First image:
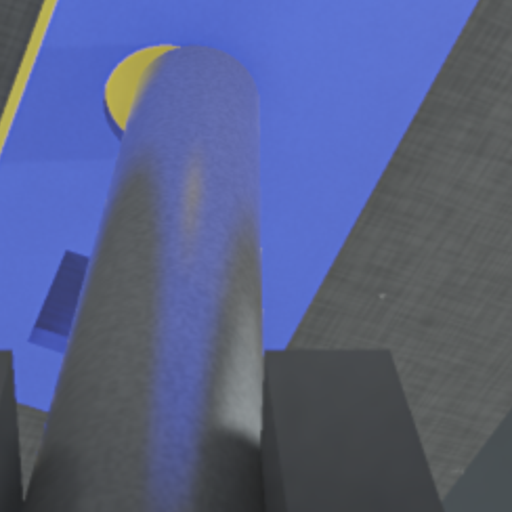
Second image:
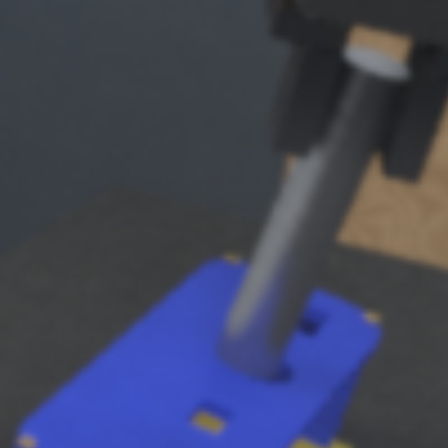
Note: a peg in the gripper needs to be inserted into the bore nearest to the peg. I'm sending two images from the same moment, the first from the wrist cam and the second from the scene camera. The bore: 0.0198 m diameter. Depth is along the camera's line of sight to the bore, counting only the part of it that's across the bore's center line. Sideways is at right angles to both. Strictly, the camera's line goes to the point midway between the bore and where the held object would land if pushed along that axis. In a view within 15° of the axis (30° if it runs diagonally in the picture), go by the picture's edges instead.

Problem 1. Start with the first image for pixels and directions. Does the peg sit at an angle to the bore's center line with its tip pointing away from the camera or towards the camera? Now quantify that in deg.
1° towards

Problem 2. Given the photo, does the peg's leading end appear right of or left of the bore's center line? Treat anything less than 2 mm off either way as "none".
right

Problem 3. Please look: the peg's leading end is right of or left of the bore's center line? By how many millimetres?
4.6 mm right

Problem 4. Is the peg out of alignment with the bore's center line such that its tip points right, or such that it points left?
right

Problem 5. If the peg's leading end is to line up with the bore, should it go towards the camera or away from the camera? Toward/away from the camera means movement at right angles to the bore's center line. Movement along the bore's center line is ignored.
away

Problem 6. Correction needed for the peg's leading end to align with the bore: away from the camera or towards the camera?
away
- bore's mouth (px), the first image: (166, 104)
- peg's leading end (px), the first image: (196, 103)
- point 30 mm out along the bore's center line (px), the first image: (161, 210)
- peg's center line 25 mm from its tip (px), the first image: (185, 190)
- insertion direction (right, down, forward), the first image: [0.02, -0.37, 0.93]
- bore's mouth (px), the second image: (260, 365)
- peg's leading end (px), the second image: (246, 360)
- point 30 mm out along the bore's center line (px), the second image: (293, 275)
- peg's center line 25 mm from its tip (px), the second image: (278, 285)
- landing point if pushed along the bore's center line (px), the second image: (245, 362)
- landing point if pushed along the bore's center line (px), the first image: (196, 100)
